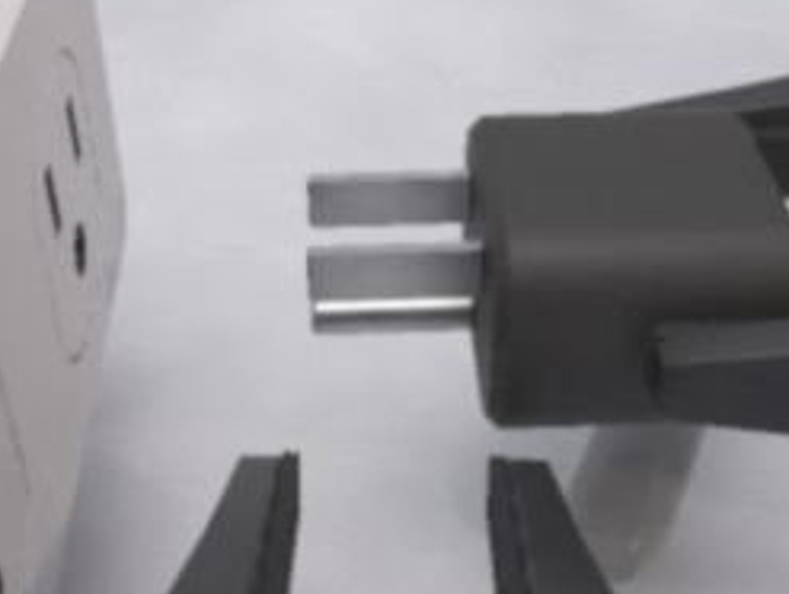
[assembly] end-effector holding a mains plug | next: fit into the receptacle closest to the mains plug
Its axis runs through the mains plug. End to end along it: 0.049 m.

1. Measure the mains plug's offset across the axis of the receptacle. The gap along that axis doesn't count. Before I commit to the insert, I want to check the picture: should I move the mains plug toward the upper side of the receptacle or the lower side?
Move it toward the upper side in the picture.

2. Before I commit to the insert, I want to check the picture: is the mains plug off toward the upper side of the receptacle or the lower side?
It's off toward the lower side in the picture.

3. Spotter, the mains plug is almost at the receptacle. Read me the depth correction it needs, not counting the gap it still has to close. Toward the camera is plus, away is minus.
+5 mm

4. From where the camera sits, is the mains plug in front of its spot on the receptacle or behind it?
behind
